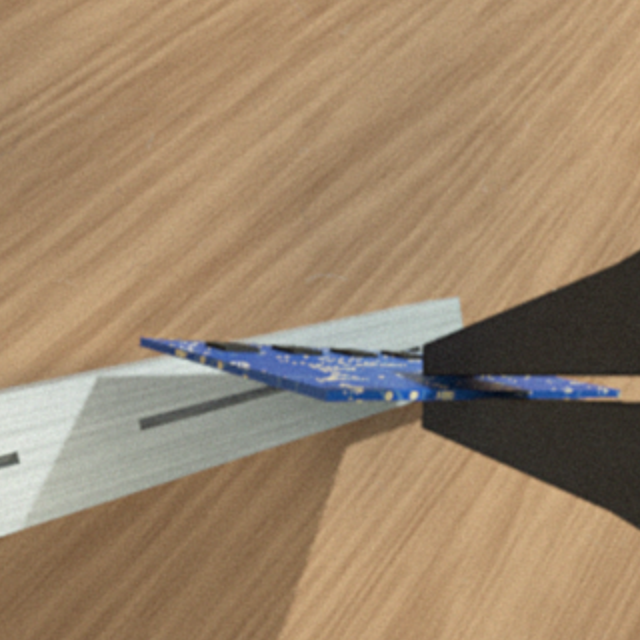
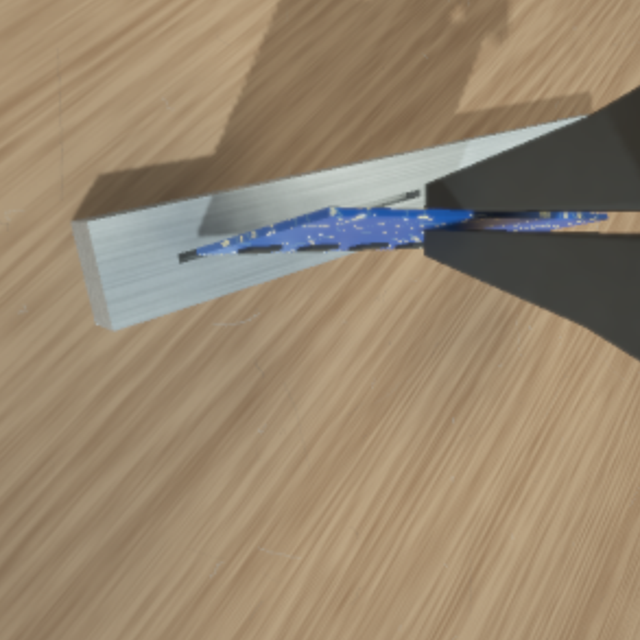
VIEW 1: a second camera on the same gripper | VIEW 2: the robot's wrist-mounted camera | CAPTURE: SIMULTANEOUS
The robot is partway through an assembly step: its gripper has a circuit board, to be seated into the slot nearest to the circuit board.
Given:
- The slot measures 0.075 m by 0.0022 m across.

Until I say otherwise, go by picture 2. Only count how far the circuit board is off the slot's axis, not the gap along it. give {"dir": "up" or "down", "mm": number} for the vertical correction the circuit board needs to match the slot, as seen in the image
{"dir": "up", "mm": 6.6}
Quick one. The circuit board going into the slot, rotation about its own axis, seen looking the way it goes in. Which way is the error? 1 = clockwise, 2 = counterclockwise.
1
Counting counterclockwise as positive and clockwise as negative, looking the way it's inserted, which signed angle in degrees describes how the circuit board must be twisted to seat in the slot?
13°
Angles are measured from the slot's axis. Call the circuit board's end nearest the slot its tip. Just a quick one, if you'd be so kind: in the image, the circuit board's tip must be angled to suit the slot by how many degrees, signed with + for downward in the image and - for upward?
-9°
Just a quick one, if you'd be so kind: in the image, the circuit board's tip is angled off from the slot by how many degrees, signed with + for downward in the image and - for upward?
+9°
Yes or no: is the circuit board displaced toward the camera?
No
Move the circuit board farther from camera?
No
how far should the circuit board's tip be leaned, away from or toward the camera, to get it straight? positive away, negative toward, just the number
-3°
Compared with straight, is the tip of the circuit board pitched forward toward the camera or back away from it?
The tip is pitched back away from the camera.
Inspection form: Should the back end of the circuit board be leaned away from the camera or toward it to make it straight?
The back end should be leaned 3° away from the camera.
